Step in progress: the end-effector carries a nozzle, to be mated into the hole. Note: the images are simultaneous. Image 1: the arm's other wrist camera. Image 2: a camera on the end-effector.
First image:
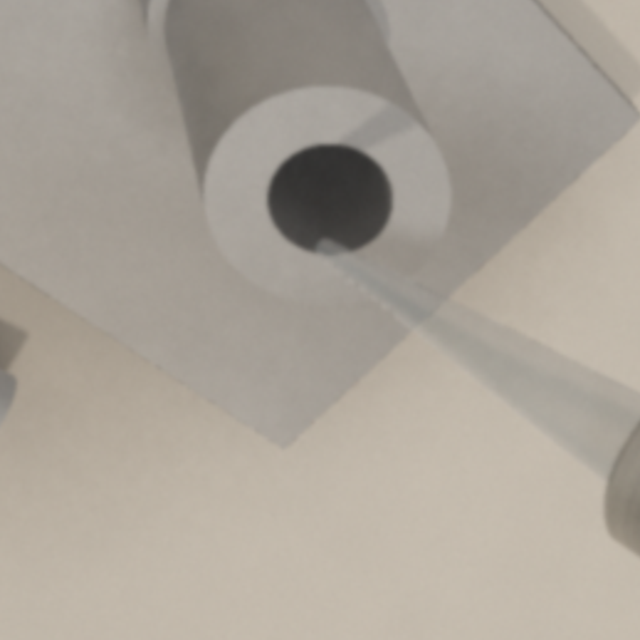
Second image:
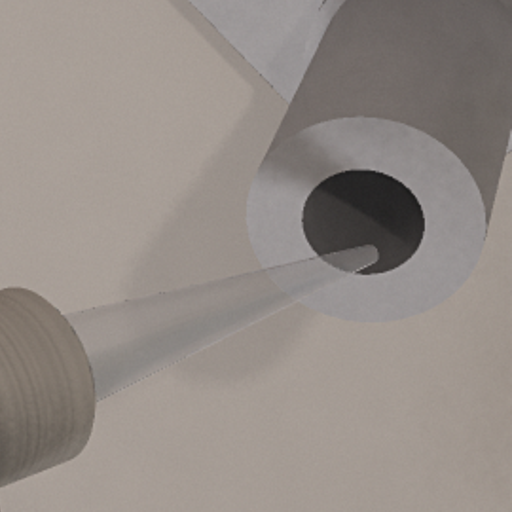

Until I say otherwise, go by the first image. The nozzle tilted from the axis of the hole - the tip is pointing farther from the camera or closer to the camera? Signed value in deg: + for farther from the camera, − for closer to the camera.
-15

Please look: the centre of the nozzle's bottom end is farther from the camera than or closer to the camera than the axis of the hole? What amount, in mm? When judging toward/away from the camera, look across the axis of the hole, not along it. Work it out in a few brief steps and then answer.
The first image: tip at (323, 247), hole at (331, 200)
The second image: tip at (371, 253), hole at (362, 222)
Let g be the gap along the axis, d the offset away from the first image's camera, and s the offset to the right in the first image
s ≈ -2.4 mm
In the first image it looks 4.3 mm out along the axis: 0.46 g + 0.89 d + 0.01 s = 4.3
In the second image it looks 2.9 mm out along the axis: 0.47 g - 0.78 d + 0.41 s = 2.9
Solving: g = 8.8 mm, d = 0.3 mm
Answer: Farther, 0.3 mm

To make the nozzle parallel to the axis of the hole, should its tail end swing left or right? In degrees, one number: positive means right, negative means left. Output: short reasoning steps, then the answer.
Tip at (323, 247)
30 mm back along its center line: (534, 380)
If it were straight, that would be at (374, 400)
The difference has a component of 160.7 px right
At about 10.58 px/mm, that's 160.7 / 10.58 = 15.2 mm
Its tail end leans asin(15.2 / 30) = 30° that way, so its tip points left
Answer: -30

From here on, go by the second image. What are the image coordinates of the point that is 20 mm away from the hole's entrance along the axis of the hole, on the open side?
(331, 309)

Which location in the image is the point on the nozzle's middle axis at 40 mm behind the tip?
(89, 355)

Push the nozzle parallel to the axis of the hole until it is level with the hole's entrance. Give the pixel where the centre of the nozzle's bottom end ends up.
(383, 217)

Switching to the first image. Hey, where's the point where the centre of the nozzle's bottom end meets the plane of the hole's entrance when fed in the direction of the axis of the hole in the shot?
(310, 209)
